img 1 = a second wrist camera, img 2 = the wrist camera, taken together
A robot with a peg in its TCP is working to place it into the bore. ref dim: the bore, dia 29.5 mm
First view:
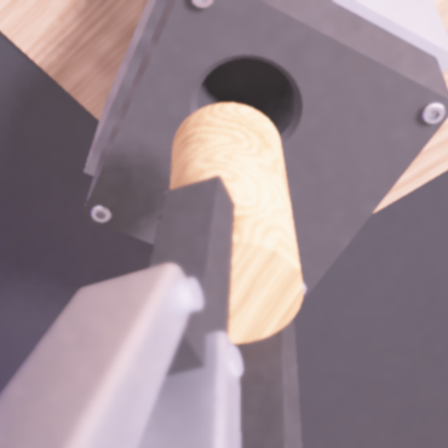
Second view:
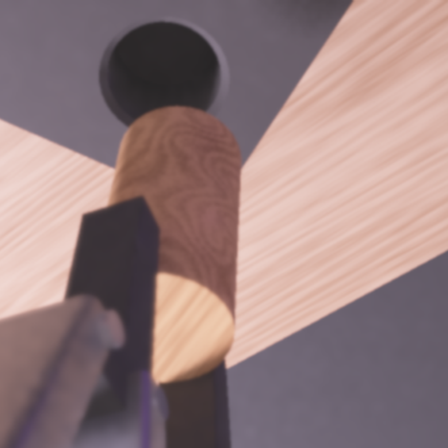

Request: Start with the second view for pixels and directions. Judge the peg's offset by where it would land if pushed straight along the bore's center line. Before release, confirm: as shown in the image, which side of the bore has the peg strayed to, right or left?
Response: Right
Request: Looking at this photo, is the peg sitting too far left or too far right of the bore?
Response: It's sitting too far right.
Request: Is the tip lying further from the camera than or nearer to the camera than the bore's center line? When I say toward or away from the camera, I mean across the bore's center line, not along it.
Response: Further
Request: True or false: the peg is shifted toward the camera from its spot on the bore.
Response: False
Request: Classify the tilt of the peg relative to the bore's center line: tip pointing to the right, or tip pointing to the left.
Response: Right
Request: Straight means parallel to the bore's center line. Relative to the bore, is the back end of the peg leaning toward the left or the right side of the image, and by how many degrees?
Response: Toward the left side, 4 degrees
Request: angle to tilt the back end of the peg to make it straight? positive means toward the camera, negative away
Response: +2°
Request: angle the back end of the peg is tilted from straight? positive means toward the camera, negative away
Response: -2°
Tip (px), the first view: (227, 152)
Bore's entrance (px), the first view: (246, 107)
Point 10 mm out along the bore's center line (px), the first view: (245, 125)
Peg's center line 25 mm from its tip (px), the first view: (229, 209)
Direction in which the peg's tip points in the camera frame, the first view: [-0.07, -0.67, 0.74]
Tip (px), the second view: (180, 161)
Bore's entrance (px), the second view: (164, 80)
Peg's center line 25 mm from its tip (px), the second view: (171, 228)
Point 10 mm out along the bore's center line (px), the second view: (163, 100)
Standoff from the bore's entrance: 30.7 mm
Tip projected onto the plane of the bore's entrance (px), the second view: (181, 96)
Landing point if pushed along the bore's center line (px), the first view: (230, 94)
